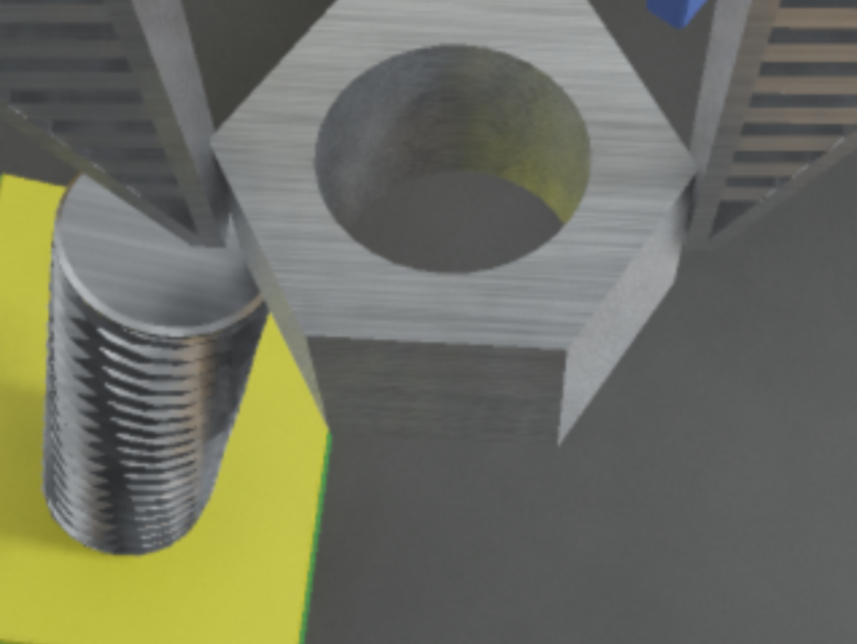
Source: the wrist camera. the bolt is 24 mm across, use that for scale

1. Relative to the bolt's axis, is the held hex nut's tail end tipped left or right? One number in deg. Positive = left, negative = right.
16
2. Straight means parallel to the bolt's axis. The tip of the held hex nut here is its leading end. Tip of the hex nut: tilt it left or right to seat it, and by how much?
Left by 16°
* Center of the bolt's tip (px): (171, 233)
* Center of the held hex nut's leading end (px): (458, 271)
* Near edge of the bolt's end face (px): (135, 320)
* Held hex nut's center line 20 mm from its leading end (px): (453, 157)
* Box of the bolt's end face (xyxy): [60, 144, 277, 327]
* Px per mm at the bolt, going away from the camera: 8.4
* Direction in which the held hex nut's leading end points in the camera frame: [-0.02, 0.42, 0.91]
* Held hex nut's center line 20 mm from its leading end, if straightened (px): (516, 163)
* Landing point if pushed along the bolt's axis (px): (442, 301)
